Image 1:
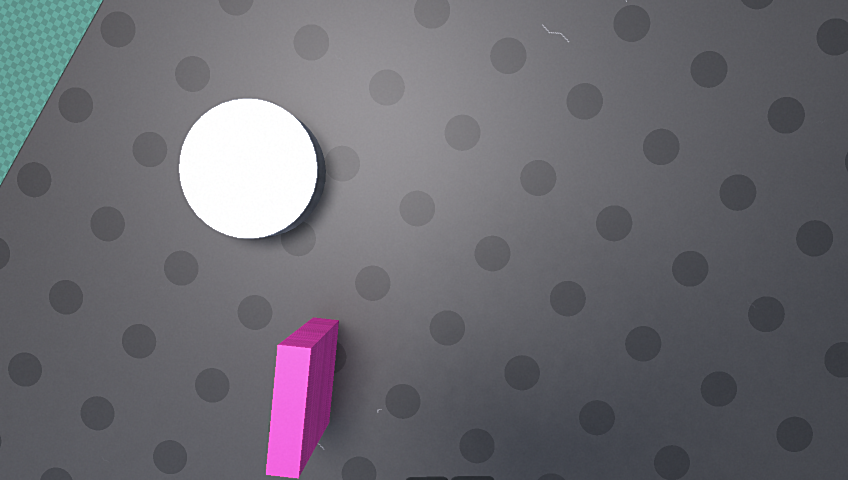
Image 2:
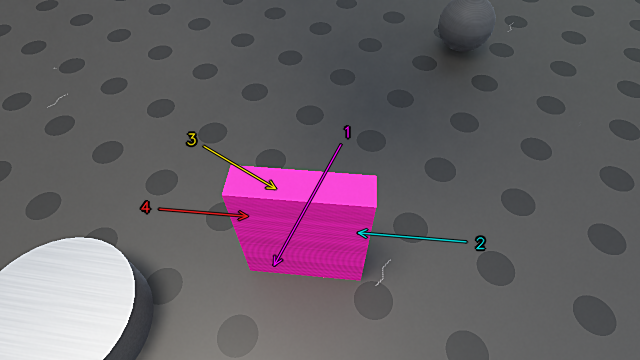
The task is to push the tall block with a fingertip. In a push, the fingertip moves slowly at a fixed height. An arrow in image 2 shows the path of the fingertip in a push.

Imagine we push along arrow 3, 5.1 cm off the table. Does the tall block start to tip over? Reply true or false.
true
